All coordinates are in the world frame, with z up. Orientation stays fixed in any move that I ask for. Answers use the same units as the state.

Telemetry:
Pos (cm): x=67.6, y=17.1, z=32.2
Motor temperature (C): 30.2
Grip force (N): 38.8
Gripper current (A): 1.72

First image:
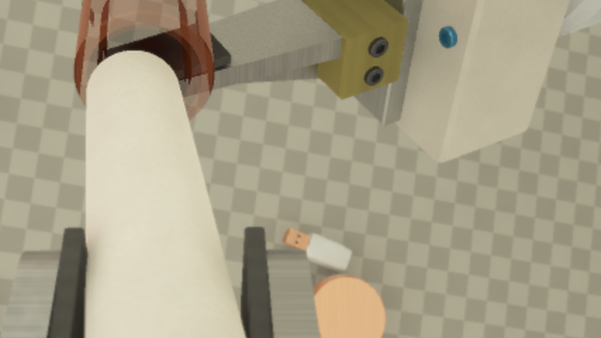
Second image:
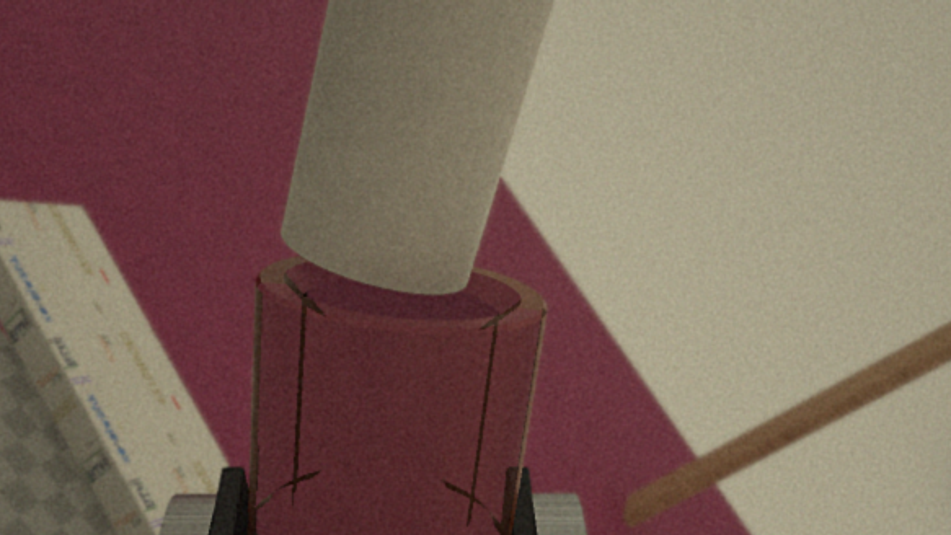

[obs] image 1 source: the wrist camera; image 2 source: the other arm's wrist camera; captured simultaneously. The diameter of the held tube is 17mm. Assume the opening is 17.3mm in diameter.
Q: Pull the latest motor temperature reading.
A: 30.2 C
